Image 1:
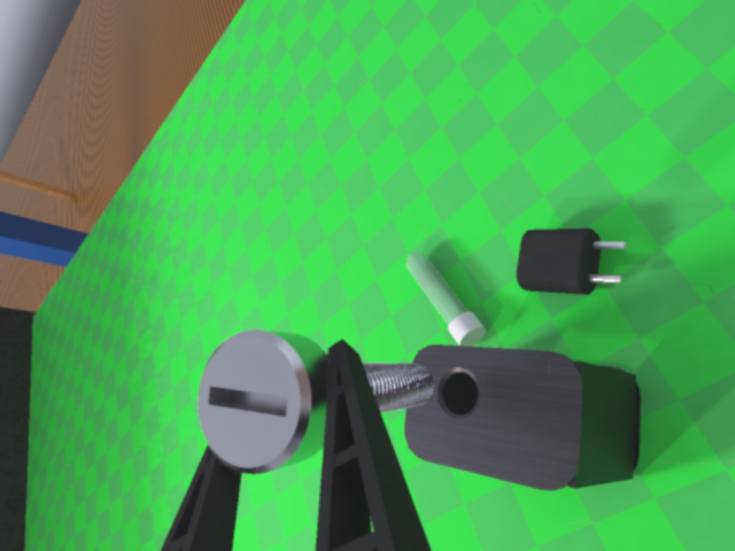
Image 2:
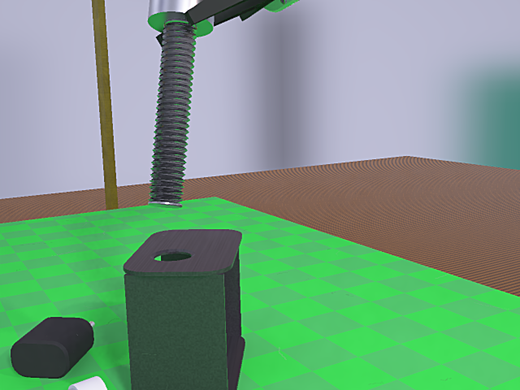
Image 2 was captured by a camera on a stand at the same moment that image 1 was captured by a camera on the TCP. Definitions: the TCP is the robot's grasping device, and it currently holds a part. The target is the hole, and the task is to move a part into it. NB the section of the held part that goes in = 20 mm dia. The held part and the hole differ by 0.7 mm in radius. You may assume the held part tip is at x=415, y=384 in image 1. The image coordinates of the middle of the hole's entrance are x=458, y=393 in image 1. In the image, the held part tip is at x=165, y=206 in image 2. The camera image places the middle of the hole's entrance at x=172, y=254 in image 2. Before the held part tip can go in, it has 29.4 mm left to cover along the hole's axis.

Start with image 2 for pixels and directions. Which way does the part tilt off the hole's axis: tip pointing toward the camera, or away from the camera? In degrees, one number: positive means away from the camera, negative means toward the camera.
-16

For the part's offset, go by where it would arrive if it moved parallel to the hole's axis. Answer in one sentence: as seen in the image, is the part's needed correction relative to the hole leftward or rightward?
Its needed correction is rightward.

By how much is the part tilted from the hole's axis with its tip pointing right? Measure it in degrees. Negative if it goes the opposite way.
-8

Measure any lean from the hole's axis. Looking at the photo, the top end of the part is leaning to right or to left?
right

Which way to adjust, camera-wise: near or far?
Far.

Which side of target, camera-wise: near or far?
Near.
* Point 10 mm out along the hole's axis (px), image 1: x=446, y=391
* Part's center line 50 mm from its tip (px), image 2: x=172, y=119
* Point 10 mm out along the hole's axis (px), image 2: x=171, y=237
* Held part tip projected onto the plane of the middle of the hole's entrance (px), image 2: x=167, y=256
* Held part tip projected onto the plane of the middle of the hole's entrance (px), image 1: x=451, y=388

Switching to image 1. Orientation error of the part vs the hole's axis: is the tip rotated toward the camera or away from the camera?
Away

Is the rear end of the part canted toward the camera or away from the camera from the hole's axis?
Toward

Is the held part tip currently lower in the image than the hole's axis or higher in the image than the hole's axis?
Higher

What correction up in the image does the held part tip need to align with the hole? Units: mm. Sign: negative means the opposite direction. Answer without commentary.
-2
